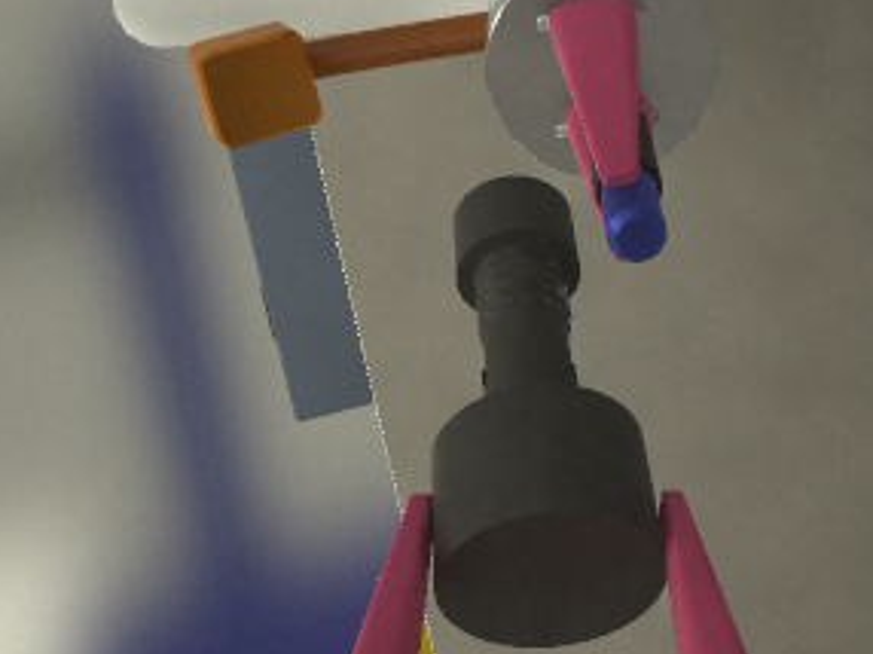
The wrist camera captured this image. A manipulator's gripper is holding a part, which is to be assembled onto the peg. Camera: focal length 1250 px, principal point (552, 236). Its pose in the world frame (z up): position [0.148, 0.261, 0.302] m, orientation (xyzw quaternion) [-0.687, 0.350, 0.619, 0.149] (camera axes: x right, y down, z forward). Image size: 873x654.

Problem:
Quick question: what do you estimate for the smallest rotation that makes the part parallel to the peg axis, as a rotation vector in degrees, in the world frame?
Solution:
[-4, 3, 18]
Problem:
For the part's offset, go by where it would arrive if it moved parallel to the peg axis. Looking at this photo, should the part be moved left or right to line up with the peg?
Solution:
It should be moved right.
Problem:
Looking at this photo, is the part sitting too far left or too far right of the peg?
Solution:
It's sitting too far left.
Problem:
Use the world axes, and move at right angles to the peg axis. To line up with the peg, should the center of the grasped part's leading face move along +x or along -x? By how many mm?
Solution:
-x, 9.3 mm
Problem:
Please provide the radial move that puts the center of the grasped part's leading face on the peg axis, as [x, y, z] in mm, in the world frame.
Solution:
[-9.3, -11.2, -22.9]
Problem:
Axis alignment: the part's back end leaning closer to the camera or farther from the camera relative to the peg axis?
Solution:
Farther
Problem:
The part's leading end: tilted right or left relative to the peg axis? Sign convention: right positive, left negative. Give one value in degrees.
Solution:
-3
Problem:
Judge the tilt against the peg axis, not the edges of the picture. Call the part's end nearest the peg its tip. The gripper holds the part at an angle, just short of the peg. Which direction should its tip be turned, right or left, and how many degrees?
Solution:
Right, 3 degrees
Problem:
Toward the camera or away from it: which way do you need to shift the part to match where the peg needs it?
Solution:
Away
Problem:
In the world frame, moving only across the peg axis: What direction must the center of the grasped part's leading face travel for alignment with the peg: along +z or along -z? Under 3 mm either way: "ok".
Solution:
-z
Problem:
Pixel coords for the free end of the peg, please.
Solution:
(637, 238)
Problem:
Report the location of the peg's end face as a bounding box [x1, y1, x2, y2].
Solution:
[616, 219, 658, 257]
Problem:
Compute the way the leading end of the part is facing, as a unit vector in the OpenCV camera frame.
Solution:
[-0.09, -0.65, 0.75]
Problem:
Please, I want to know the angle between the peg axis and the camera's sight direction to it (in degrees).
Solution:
24°
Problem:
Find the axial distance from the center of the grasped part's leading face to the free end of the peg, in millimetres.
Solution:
14.0 mm
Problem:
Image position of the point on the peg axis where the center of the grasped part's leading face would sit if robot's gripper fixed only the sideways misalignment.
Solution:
(642, 267)
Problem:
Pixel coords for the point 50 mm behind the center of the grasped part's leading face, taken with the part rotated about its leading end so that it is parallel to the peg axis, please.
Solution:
(507, 345)
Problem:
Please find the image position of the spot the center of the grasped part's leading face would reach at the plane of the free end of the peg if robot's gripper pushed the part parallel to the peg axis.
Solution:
(513, 194)
